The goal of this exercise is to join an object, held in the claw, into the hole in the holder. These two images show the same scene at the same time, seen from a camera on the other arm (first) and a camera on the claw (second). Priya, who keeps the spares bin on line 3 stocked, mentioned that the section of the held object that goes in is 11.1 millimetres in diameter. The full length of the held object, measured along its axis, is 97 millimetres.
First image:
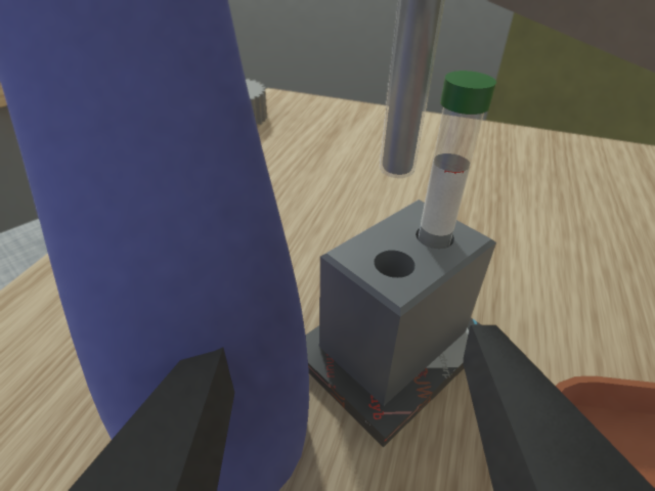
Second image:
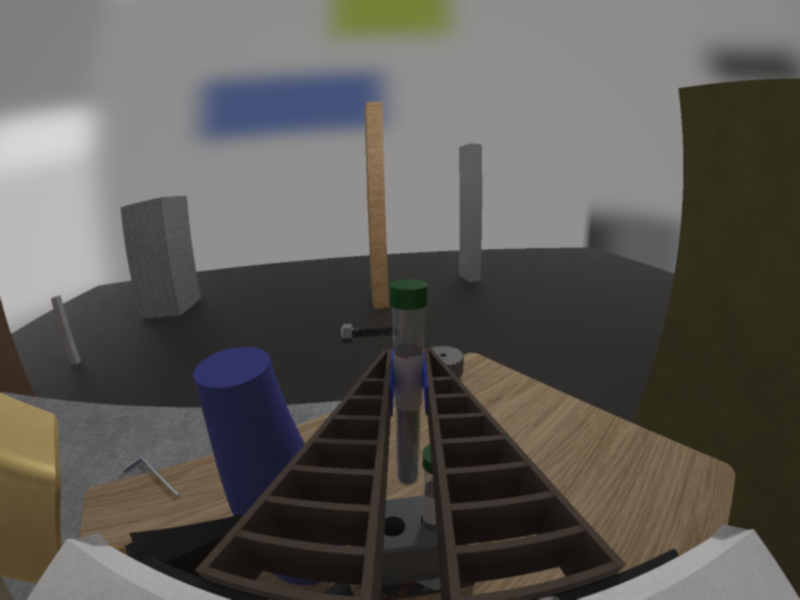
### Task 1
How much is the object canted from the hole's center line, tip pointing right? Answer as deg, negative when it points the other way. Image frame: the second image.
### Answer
-1.0
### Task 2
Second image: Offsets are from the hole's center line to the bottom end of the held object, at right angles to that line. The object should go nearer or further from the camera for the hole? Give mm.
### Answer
Nearer, 12.5 mm.
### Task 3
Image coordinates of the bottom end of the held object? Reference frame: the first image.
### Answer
(396, 170)
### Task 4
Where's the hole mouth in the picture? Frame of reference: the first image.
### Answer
(394, 263)
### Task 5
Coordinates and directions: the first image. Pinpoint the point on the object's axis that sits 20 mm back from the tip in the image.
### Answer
(405, 107)
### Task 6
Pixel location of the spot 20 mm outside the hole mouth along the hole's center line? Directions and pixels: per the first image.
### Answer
(402, 212)
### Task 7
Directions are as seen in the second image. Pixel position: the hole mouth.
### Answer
(392, 526)
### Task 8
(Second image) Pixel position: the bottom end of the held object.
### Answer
(407, 478)
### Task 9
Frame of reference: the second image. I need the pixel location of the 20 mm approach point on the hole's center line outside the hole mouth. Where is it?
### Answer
(390, 505)
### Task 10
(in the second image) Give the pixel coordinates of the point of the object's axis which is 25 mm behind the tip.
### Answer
(408, 443)
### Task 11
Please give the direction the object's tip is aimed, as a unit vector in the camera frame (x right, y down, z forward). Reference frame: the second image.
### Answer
[0.01, 0.95, 0.31]
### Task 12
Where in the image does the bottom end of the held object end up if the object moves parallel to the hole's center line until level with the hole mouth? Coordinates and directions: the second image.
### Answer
(408, 506)
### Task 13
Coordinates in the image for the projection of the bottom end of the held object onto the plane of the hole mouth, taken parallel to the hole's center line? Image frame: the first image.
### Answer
(388, 234)
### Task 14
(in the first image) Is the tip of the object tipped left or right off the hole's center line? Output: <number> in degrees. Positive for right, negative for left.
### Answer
-0.3
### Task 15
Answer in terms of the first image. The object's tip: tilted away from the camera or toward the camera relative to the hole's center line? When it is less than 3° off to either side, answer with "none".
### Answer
none
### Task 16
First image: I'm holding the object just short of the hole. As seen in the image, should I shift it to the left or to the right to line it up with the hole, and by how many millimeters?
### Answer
To the right, 3.5 mm
